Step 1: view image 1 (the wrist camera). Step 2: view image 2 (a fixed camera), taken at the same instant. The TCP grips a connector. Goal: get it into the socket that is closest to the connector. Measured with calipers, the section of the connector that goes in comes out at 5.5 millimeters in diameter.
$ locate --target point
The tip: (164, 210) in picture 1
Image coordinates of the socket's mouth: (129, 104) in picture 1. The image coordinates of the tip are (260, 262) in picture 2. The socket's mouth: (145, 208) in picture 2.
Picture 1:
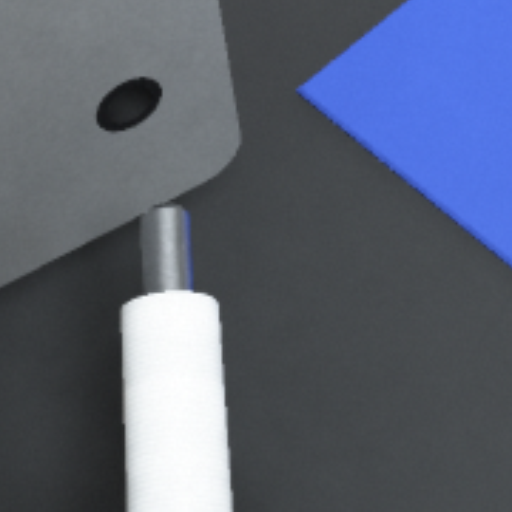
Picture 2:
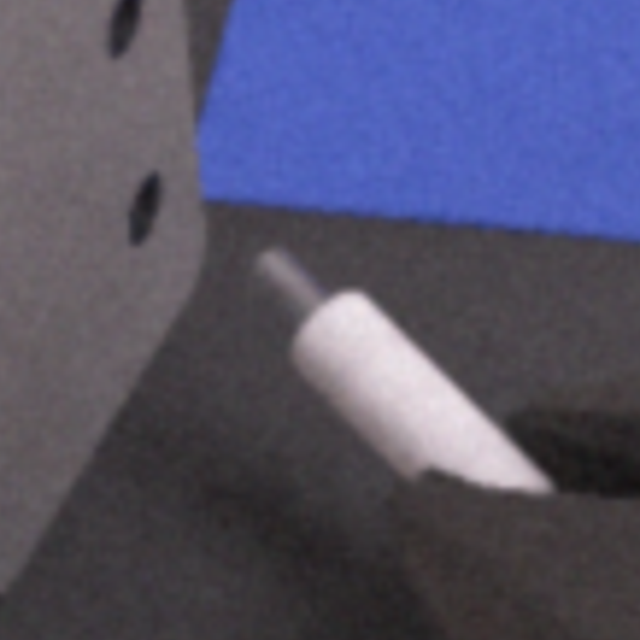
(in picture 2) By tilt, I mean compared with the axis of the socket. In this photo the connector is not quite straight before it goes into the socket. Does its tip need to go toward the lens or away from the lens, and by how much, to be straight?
Toward the lens, 7.5°
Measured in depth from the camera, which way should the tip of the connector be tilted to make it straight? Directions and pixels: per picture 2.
Toward the camera
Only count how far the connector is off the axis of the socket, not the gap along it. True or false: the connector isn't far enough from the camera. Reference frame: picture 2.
True
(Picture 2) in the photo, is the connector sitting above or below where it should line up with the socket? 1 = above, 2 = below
2
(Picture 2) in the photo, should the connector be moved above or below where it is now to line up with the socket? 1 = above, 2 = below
1
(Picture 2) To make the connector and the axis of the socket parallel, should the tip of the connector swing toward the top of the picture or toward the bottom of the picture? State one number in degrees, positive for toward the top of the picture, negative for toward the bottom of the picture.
-26.5
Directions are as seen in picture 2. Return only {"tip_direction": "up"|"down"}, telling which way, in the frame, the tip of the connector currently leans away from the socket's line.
{"tip_direction": "up"}
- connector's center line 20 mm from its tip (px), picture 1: (174, 395)
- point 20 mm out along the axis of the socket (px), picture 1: (207, 231)
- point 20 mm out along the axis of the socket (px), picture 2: (312, 256)
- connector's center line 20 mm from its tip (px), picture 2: (381, 383)
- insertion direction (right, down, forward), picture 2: [-0.93, -0.25, 0.28]
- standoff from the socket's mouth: 15.1 mm
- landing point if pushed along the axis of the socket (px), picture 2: (134, 226)
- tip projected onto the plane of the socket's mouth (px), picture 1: (107, 115)
